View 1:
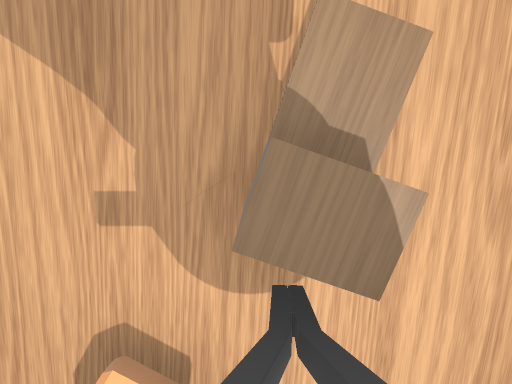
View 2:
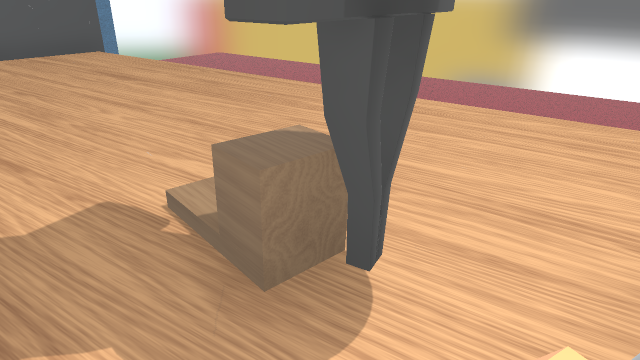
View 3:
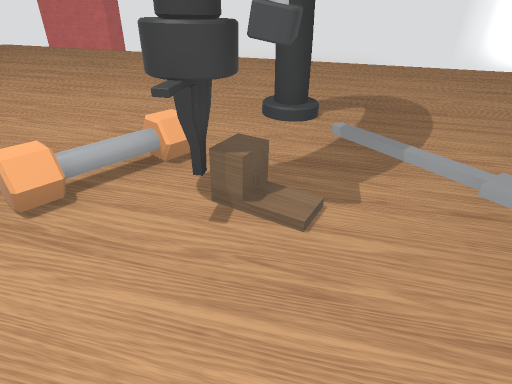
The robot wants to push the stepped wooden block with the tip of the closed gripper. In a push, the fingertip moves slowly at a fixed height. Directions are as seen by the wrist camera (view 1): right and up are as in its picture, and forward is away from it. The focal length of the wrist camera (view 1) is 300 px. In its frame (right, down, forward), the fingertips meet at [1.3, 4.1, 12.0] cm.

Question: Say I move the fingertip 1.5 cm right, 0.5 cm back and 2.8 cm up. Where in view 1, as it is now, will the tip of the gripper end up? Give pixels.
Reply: [328, 226]

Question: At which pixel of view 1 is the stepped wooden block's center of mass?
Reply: [321, 172]

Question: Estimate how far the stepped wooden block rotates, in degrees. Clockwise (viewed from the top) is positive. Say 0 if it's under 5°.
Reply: -19
